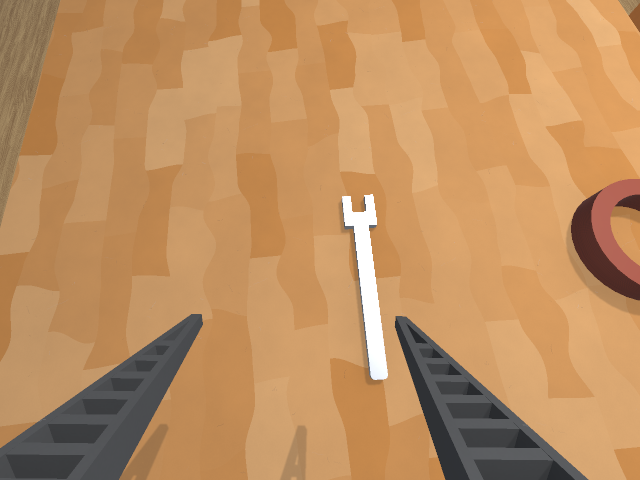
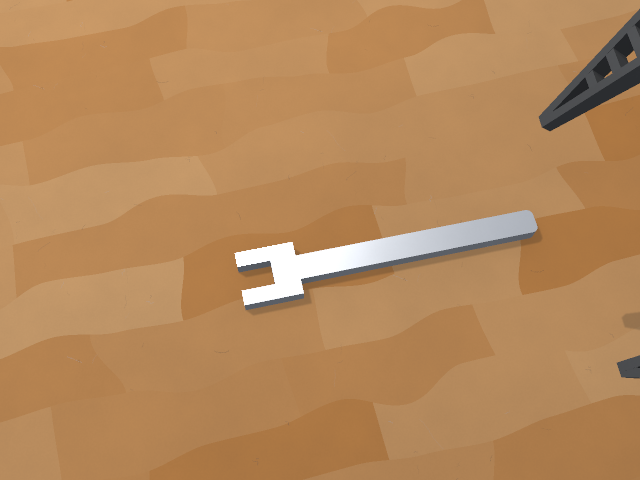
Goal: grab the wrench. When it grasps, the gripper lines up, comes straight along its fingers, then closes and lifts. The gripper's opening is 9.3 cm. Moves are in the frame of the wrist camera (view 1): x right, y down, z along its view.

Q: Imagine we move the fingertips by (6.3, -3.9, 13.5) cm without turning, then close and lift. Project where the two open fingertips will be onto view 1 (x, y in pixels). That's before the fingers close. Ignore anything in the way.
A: (326, 239) and (429, 240)

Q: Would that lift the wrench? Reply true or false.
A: true

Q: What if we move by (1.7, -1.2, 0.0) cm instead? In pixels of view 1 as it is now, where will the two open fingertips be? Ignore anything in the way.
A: (237, 293) and (430, 295)

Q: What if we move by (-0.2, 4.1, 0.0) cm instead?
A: (197, 404) and (390, 406)

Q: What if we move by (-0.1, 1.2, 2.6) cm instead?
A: (217, 329) and (381, 331)

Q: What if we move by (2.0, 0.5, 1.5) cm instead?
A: (249, 322) and (425, 323)
